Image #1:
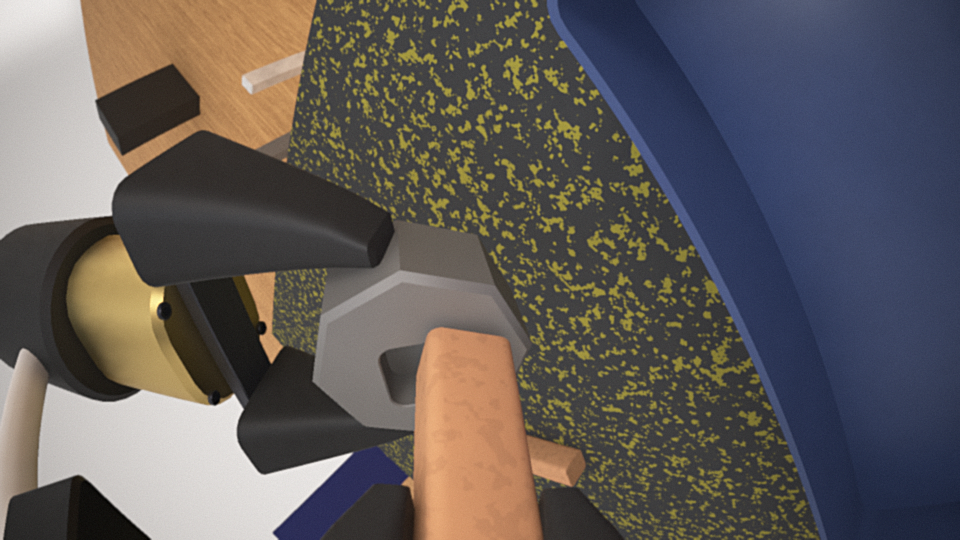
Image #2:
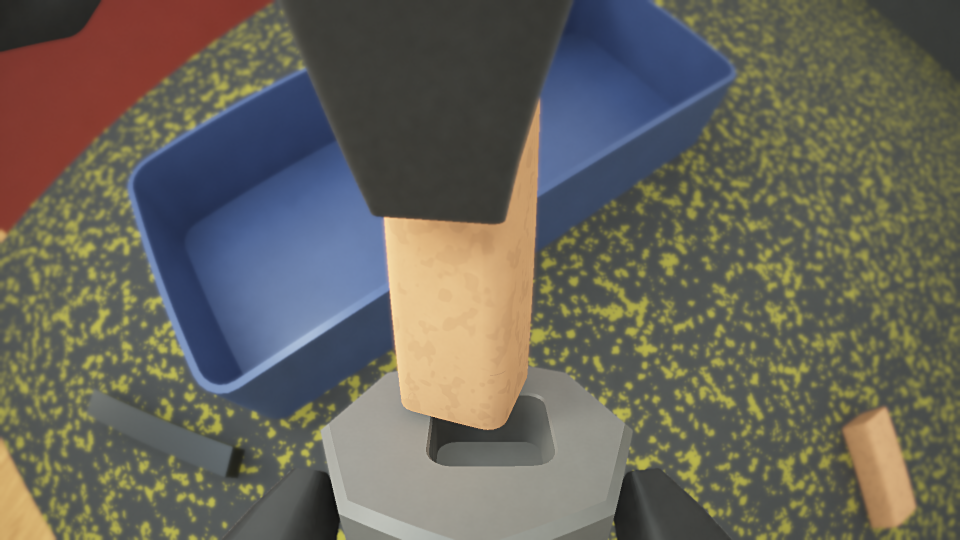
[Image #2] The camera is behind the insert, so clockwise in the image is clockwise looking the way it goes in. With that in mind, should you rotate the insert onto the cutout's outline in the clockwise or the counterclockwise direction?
Rotate it in the counterclockwise direction.
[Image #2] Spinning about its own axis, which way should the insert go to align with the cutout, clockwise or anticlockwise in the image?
It should go anticlockwise.
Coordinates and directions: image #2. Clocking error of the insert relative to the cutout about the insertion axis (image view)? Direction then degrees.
CW 20 deg
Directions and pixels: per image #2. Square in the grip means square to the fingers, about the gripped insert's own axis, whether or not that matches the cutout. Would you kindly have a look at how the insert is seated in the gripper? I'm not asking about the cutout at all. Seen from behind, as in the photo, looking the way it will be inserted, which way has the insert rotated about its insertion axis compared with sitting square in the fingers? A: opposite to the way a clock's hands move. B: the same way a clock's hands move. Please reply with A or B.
B
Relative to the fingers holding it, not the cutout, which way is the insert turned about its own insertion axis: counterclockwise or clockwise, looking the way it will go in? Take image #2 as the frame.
Clockwise
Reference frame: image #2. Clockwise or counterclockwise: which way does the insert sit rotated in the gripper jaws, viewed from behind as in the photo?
Clockwise
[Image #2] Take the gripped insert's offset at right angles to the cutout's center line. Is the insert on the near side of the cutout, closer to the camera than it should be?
No
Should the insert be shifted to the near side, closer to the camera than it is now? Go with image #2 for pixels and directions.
Yes
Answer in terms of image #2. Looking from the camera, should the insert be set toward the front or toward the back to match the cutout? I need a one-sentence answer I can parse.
It should be set toward the front.
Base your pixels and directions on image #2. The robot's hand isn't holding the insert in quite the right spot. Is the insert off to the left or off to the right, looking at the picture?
It's off to the left.
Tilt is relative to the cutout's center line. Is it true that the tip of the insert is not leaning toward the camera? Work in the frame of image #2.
Yes
